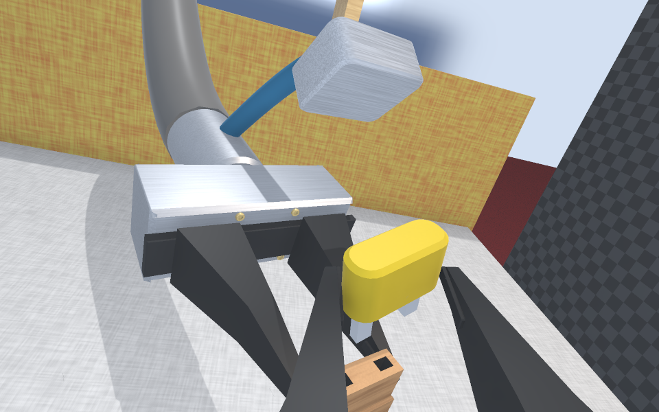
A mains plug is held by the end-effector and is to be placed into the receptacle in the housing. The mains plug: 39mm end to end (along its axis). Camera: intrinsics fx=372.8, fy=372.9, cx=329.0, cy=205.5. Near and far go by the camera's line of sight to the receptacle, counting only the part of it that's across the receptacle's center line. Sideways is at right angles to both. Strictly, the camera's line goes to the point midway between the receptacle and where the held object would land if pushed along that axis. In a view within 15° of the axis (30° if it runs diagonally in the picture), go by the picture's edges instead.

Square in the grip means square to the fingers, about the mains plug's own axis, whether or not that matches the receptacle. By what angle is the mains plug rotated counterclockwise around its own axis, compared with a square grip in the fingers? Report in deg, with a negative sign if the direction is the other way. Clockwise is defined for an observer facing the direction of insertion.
31
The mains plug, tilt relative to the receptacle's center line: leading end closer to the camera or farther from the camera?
farther
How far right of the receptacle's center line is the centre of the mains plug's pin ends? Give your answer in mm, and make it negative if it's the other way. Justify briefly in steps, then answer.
Leading end at (384, 322), receptacle at (363, 372)
Gap along the axis ≈ 26.7 mm
Pushed straight in, it lands at (363, 371)
Its miss has a component of 0.7 px left
Scale that way ≈ 2.6 px/mm
Offset = 0.7 / 2.6 = 0.3 mm
Answer: -0.3
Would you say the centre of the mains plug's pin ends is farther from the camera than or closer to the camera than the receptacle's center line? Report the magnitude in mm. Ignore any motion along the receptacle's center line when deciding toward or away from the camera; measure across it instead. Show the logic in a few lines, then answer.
Leading end at (384, 322), receptacle at (363, 372)
Gap along the axis ≈ 26.7 mm
Pushed straight in, it lands at (363, 371)
Its miss has a component of 0.3 px farther from the camera
Scale that way ≈ 1.93 px/mm
Offset = 0.3 / 1.93 = 0.2 mm
Answer: farther, 0.2 mm
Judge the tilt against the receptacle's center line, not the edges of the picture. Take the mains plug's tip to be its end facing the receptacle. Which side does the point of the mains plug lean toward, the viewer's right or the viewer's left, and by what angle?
The viewer's right, 8°
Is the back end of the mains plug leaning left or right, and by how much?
Left, 8°
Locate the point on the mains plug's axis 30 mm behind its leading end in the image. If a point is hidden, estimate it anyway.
(394, 264)
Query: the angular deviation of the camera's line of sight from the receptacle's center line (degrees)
44°
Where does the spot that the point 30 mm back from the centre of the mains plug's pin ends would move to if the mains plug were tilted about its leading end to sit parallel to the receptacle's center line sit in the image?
(413, 257)
